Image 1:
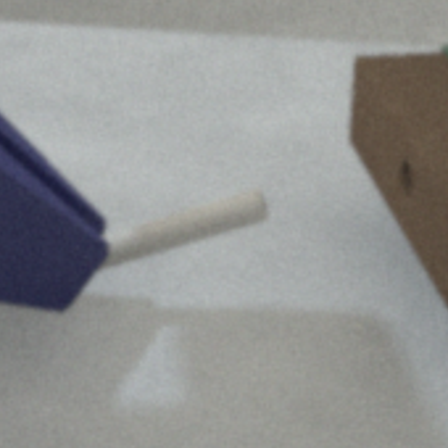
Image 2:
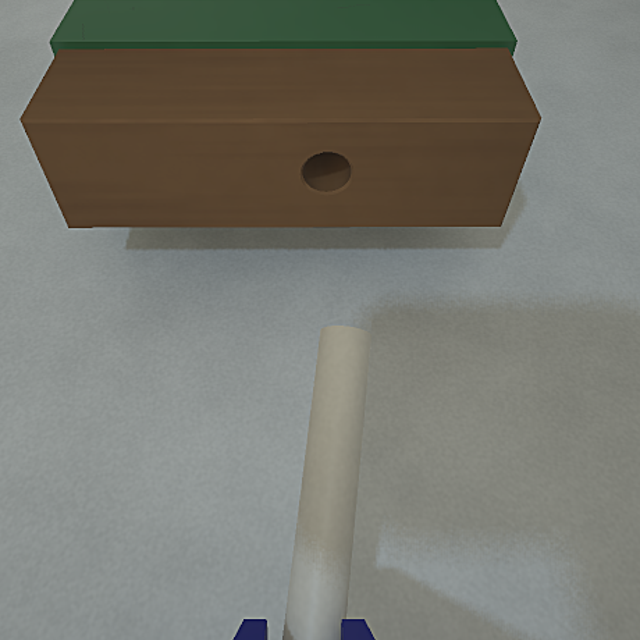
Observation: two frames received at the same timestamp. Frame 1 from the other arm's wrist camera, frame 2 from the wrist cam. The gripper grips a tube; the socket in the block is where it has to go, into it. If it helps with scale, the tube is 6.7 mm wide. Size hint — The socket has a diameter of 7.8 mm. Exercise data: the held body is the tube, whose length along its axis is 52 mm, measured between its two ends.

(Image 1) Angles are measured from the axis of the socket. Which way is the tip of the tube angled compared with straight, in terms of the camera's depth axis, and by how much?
Toward the camera, 16°

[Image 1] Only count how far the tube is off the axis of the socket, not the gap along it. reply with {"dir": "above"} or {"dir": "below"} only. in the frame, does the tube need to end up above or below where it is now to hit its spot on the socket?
{"dir": "above"}

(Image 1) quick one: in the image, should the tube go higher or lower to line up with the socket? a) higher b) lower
a

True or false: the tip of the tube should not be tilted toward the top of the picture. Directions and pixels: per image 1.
True

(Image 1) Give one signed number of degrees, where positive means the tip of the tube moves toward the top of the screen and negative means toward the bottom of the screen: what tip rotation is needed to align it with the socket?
-13
